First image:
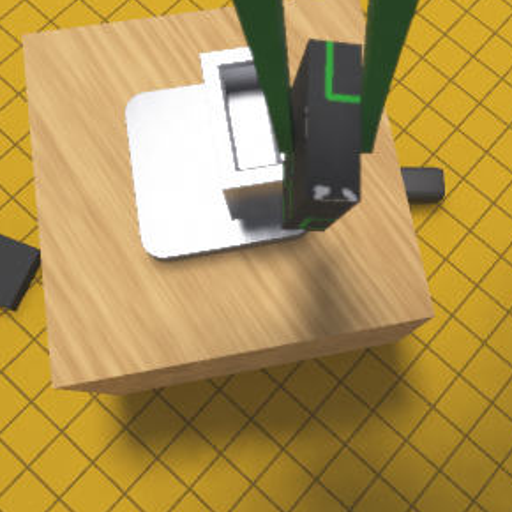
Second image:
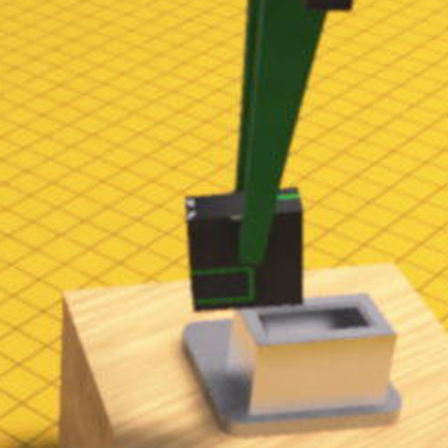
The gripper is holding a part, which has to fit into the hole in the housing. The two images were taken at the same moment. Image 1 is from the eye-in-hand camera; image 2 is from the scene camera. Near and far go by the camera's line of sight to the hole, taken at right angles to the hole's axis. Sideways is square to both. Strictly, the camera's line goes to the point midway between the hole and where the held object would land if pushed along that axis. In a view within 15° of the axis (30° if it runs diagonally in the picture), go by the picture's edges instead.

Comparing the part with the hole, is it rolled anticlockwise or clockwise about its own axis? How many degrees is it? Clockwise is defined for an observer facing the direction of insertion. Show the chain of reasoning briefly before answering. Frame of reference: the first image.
Across its leading end, its midline runs from x=282, y=167 to x=324, y=170
Matched to the hole, that would run from x=283, y=171 to x=324, y=166
So it's rolled about 11° clockwise
=> clockwise, 11°
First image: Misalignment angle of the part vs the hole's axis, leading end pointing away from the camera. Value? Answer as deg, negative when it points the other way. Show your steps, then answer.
Leading end at x=303, y=169
50 mm back along its center line: x=333, y=120
If it were straight, that would be at x=306, y=96
The difference has a component of 24.0 px nearer to the camera
At about 3.4 px/mm, that's 24.0 / 3.4 = 7.1 mm
Its back end leans asin(7.1 / 50) = 8° that way, so its leading end points further from the camera
=> 8
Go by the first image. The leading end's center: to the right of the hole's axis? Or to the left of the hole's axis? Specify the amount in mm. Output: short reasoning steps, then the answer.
Leading end at x=303, y=169, hole at x=249, y=113
Gap along the axis ≈ 25.7 mm
Pushed straight in, it lands at x=302, y=194
Its miss has a component of 47.7 px to the right
Scale that way ≈ 2.54 px/mm
Offset = 47.7 / 2.54 = 18.8 mm
=> right, 18.8 mm
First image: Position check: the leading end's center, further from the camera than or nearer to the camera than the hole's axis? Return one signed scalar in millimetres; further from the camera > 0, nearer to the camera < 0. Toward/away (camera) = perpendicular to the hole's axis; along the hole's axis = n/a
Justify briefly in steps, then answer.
The first image: leading end at x=303, y=169, hole at x=249, y=113
The second image: leading end at x=245, y=296, hole at x=314, y=317
Let g be the gap along the axis, d the offset away from the first image's camera, and s the offset to the right in the first image
s ≈ 18.8 mm
In the first image it looks -20.8 mm out along the axis: 0.47 g + 0.88 d - 0.07 s = -20.8
In the second image it looks 4.2 mm out along the axis: 0.82 g + 0.19 d - 0.54 s = 4.2
Solving: g = 25.8 mm, d = -35.9 mm
=> -35.9
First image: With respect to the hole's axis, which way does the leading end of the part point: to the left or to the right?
left
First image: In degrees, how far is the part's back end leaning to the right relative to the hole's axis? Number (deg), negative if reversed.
8
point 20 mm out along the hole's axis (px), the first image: x=245, y=87
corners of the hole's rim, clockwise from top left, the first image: x=221, y=67, x=259, y=62, x=278, y=161, x=238, y=167
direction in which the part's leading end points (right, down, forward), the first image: [-0.19, 0.11, 0.97]
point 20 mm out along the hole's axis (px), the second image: x=319, y=280
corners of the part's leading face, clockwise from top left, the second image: x=190, y=288, x=297, y=280, x=303, y=305, x=193, y=312
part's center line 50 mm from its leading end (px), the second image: x=242, y=205
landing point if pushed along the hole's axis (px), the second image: x=239, y=345
